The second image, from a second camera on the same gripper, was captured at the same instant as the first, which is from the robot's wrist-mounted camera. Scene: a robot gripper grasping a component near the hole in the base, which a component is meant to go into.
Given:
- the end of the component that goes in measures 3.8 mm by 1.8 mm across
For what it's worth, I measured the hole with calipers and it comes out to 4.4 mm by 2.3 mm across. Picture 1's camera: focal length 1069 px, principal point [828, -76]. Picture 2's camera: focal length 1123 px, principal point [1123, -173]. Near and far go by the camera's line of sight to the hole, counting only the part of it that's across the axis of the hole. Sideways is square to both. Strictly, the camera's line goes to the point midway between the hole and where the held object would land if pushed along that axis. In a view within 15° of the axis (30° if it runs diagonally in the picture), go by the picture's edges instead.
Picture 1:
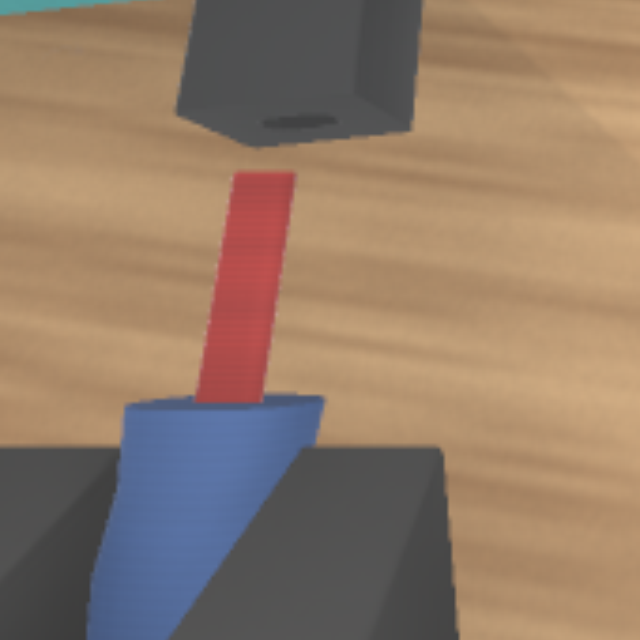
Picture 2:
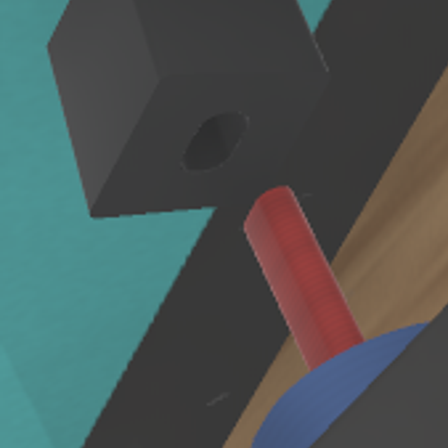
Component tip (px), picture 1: [265, 172]
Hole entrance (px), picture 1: [299, 122]
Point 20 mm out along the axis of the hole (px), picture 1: [247, 513]
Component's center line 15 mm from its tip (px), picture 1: [221, 445]
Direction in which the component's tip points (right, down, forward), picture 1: [0.00, -0.95, 0.31]
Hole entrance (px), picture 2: [215, 142]
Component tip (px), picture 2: [267, 207]
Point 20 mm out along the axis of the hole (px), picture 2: [318, 438]
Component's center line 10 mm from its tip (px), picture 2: [333, 347]
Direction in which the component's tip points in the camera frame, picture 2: [-0.66, -0.65, 0.38]
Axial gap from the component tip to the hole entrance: 2 mm
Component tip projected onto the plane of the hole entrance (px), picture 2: [259, 186]
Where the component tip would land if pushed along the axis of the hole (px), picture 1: [269, 144]
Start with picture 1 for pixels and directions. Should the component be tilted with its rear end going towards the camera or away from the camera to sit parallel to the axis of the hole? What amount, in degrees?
9.1° towards
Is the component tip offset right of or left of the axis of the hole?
Left
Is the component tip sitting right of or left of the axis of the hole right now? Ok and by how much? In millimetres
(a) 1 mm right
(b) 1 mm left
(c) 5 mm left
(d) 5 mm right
b
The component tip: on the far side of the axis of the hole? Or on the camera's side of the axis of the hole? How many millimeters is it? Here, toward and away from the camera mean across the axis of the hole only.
5 mm to the far side
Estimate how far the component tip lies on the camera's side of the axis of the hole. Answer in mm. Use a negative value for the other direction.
-5
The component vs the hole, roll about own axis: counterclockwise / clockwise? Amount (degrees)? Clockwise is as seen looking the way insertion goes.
5.3° counterclockwise
